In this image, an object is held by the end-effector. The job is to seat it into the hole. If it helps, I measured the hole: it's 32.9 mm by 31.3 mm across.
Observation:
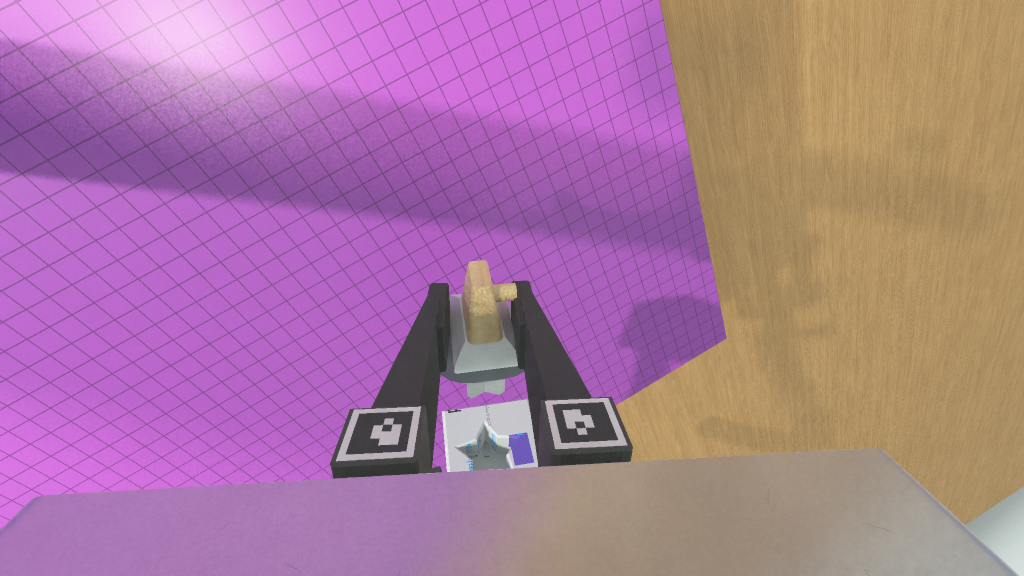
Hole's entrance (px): [489, 451]
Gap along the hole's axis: 55.6 mm
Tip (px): [483, 381]
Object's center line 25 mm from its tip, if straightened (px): [482, 344]
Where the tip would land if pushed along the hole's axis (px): [485, 445]
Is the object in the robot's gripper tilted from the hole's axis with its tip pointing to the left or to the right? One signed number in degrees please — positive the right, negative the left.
+0.1
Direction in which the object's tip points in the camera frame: [-0.02, 0.76, 0.65]
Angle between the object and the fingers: 75.0°
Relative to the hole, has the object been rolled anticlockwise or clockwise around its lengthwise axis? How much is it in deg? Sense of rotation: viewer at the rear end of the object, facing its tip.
Clockwise, 0.7°
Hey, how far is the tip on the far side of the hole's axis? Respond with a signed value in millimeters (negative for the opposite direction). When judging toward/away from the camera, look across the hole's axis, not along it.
+3.4
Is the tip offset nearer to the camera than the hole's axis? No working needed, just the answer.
No
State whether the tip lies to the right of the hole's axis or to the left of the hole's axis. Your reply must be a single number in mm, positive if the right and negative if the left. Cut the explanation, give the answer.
-2.1
